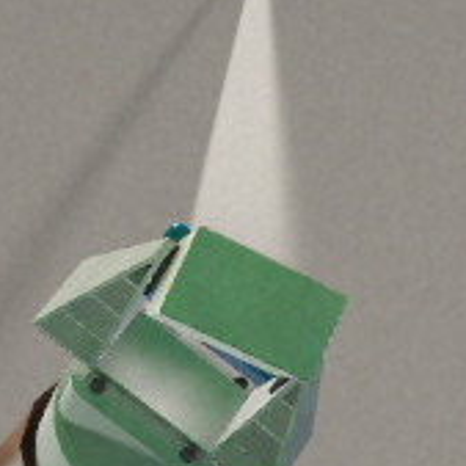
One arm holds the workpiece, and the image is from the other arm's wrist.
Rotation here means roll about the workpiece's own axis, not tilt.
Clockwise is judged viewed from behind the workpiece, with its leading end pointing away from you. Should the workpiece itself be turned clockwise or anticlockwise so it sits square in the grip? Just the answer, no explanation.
Anticlockwise

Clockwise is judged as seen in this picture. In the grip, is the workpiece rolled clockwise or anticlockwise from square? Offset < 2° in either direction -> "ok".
Anticlockwise

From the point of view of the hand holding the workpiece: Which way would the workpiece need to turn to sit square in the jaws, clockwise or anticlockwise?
Anticlockwise

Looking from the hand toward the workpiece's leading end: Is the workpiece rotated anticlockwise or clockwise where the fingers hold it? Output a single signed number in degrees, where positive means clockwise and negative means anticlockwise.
13
